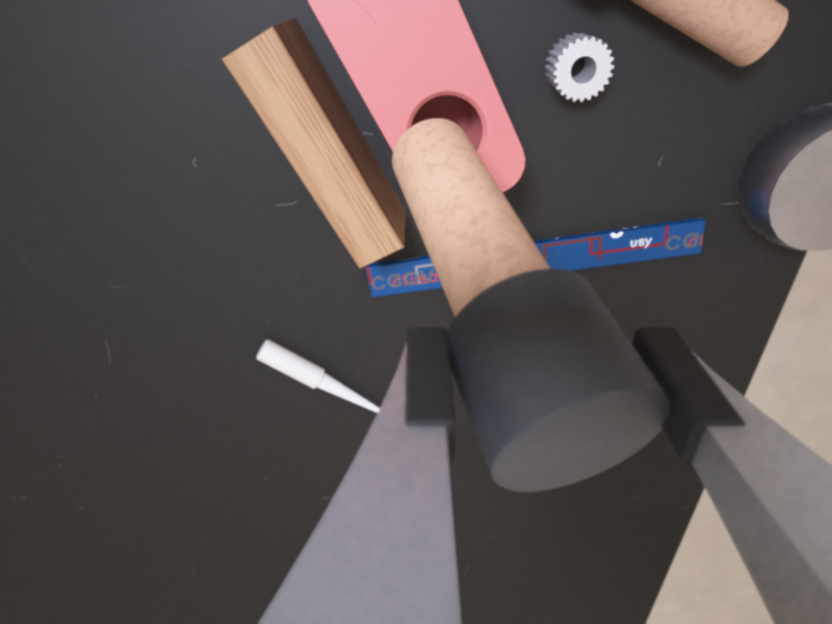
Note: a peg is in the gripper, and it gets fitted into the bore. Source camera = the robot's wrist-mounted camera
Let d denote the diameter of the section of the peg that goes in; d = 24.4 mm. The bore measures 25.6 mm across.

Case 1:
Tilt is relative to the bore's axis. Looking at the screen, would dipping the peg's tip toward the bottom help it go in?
Yes

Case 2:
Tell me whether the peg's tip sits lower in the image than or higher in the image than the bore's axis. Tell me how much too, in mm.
0.3 mm higher

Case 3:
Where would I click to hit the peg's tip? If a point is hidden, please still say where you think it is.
x=431, y=156

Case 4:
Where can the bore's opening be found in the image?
x=446, y=134

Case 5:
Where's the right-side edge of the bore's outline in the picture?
x=483, y=134

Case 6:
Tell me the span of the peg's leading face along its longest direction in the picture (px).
81

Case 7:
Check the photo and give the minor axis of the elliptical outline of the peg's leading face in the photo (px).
66

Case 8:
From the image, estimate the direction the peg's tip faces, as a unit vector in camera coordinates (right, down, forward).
[-0.26, -0.72, 0.65]

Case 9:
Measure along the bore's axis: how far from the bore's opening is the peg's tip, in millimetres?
Unclear from nearly end-on: roughly 10 to 31 mm. A side view would settle it.

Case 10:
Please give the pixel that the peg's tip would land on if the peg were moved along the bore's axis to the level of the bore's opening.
x=429, y=133
